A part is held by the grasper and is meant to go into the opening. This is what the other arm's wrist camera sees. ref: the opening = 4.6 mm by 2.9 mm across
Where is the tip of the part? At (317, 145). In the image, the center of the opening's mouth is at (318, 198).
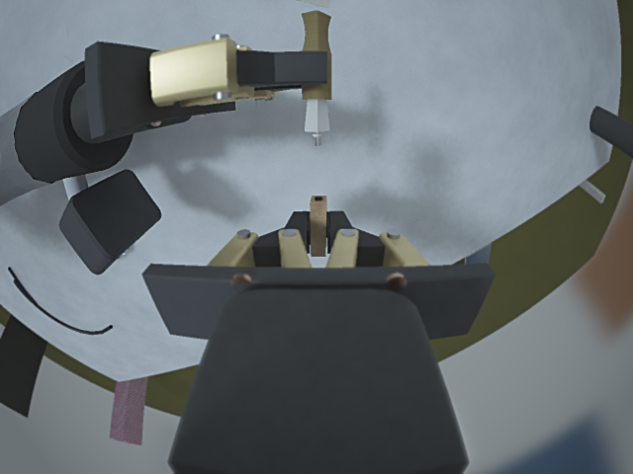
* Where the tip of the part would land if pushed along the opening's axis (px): (317, 202)
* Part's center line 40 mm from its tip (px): (316, 31)
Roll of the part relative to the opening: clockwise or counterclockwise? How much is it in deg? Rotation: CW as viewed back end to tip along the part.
Unclear from this view: somewhere between 65° clockwise and 25° clockwise. A closer look or another angle would help.
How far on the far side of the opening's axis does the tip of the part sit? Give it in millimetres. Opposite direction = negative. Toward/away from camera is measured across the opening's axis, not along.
-3.6
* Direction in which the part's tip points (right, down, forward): [0.01, 0.87, 0.49]
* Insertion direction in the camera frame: [0.01, 0.87, 0.49]
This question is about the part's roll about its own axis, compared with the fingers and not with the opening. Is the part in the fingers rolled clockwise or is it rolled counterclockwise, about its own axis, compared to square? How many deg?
Hard to tell from this view: probably between 38° clockwise and 2° counterclockwise. I'd look again from closer, or from another side.
